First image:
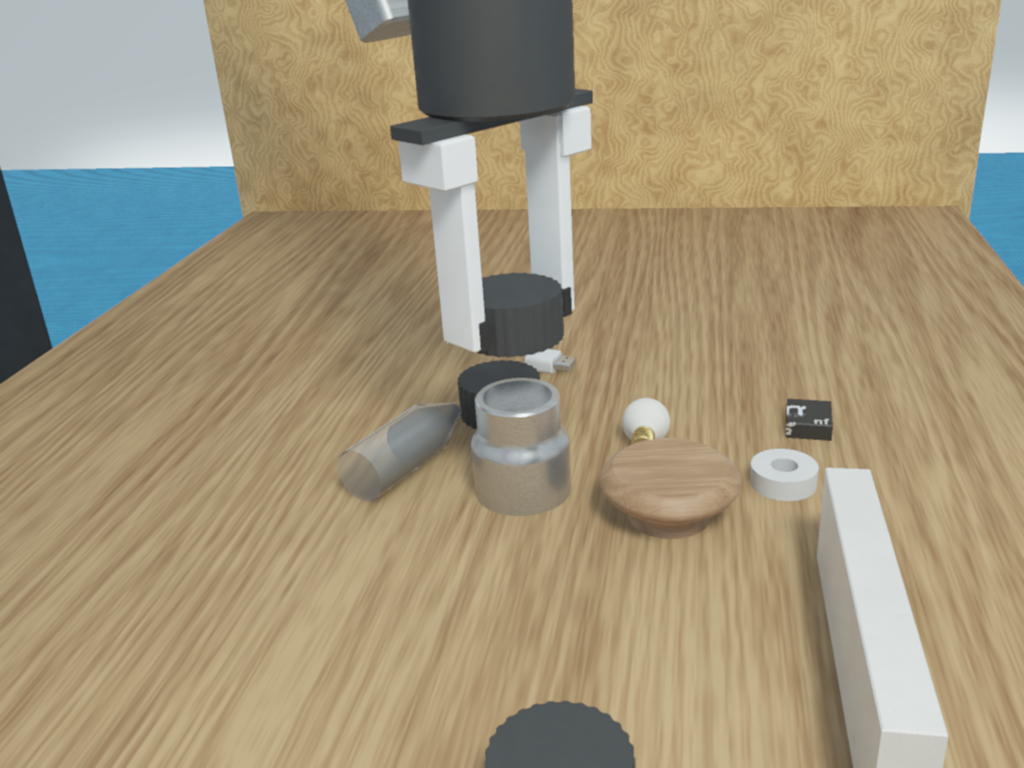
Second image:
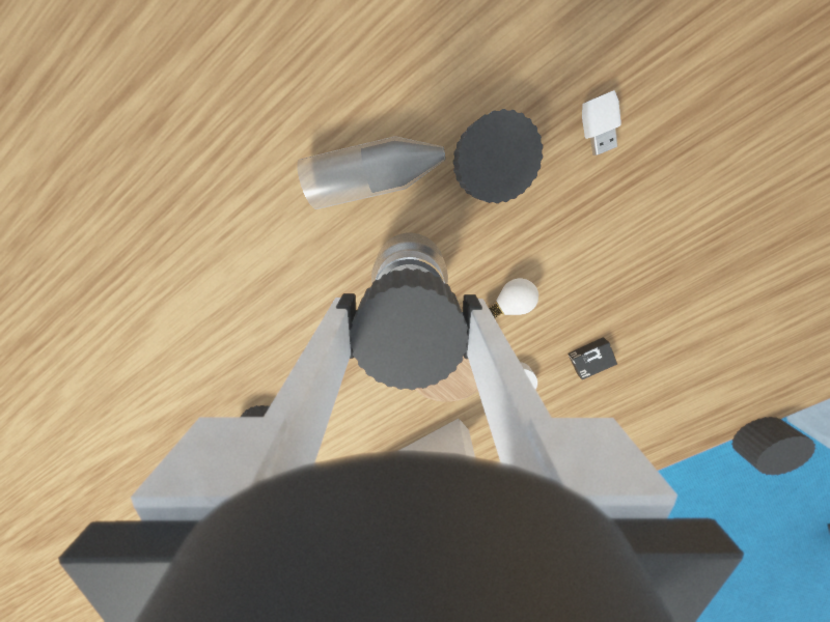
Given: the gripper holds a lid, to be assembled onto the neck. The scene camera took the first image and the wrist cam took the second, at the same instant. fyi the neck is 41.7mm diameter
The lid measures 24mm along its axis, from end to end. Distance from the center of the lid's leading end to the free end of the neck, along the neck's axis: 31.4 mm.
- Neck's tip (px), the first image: (517, 395)
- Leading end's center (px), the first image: (513, 336)
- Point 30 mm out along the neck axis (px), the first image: (513, 339)
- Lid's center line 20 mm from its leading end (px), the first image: (510, 297)
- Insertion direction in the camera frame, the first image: [0.06, 0.90, 0.43]
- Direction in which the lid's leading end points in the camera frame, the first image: [0.06, 0.90, 0.43]
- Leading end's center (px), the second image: (409, 317)
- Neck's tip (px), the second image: (409, 293)
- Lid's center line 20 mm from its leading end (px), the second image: (409, 337)
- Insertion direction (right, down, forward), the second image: [-0.01, -0.41, 0.91]
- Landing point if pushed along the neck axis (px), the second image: (409, 293)
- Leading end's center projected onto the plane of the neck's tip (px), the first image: (517, 395)
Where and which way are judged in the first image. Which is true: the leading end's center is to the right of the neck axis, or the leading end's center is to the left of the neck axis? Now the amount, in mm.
0 mm
